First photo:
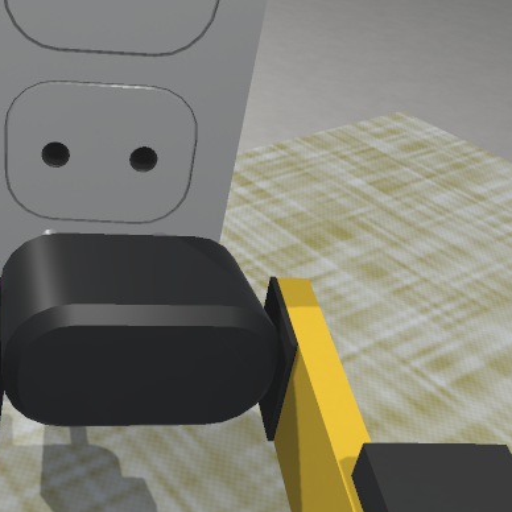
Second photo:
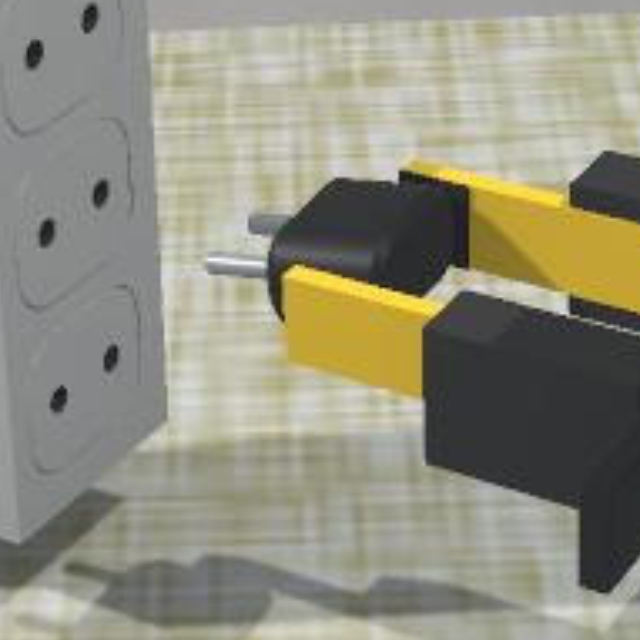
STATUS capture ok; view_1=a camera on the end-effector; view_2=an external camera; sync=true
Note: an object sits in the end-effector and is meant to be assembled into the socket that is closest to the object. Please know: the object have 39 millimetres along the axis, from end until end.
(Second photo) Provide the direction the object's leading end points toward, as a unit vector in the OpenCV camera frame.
[-0.86, -0.10, 0.50]

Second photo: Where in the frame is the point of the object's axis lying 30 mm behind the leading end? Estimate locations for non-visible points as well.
[373, 255]

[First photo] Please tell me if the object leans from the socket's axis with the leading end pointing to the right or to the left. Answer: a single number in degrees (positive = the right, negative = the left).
-7

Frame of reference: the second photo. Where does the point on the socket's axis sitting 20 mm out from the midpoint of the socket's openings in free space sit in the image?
[158, 235]

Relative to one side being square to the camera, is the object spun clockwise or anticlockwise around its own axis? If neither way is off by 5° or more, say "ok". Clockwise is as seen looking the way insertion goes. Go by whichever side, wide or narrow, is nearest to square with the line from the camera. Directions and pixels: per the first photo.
clockwise

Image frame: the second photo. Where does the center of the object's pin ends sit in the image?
[230, 242]

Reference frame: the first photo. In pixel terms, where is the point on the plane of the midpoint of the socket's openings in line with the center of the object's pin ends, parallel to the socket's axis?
[102, 147]

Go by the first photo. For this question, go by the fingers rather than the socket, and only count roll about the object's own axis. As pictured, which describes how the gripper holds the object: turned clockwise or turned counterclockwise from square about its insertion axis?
It's held turned clockwise from square.

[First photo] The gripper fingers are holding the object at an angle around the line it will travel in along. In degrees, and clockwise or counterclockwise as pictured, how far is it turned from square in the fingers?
4 degrees, clockwise

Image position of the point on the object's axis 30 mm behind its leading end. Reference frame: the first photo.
[134, 337]

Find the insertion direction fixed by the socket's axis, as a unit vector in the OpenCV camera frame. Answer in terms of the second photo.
[-0.81, -0.24, 0.54]

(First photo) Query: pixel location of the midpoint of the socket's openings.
[99, 157]

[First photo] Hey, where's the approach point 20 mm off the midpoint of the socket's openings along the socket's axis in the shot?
[100, 204]

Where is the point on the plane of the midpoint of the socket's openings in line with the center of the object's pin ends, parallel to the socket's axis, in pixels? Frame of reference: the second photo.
[75, 202]

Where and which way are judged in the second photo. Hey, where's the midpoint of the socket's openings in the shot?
[74, 213]

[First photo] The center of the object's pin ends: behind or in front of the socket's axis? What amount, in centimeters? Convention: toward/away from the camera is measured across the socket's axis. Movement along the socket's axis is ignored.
in front, 0.22 cm

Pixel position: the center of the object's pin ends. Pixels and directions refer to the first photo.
[105, 240]

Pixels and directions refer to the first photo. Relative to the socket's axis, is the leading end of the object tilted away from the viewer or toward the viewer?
away

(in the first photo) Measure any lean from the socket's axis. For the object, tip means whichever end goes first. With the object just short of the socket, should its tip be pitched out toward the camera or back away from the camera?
Out toward the camera

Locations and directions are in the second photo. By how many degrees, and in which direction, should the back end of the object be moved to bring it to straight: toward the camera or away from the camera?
3°, toward the camera

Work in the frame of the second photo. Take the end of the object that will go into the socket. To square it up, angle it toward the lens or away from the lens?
Away from the lens
